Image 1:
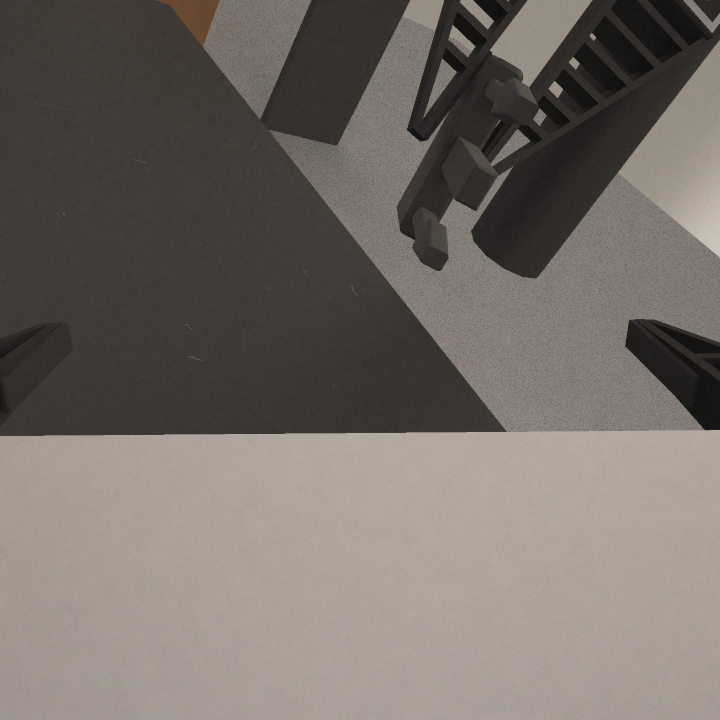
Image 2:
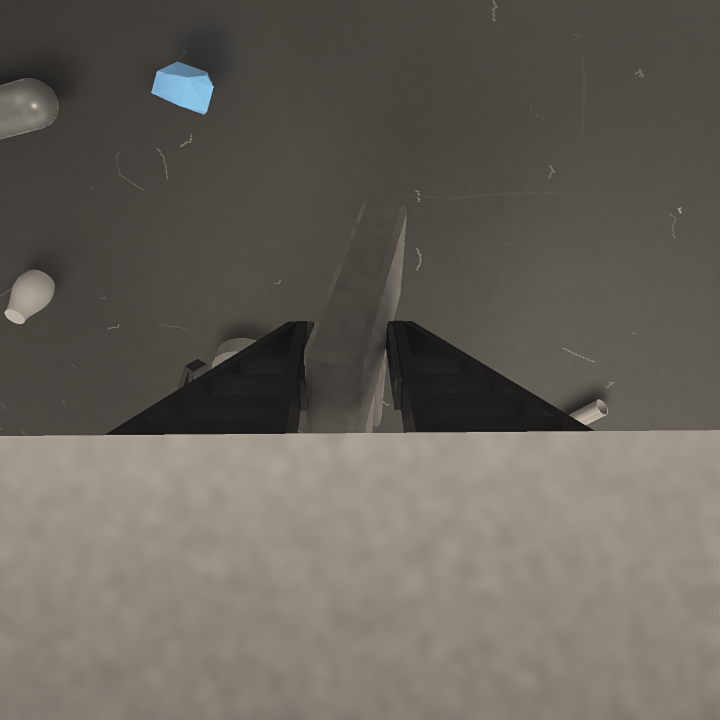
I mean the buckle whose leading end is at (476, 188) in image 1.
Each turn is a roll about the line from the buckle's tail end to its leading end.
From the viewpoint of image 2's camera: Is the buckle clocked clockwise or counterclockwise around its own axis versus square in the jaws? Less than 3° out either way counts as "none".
clockwise

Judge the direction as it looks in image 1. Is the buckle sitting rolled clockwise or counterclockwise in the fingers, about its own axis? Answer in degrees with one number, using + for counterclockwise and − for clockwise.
12

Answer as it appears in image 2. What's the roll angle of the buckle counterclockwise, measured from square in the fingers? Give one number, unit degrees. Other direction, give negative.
-12

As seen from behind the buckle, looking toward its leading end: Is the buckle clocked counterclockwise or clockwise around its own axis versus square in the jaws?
clockwise
